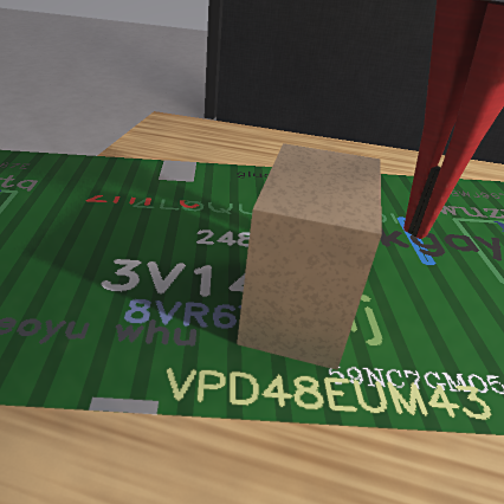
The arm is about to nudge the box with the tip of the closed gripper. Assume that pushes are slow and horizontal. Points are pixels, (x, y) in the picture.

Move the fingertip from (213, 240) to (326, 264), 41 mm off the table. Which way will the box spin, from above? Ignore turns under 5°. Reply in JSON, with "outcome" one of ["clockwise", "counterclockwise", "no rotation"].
{"outcome": "counterclockwise"}
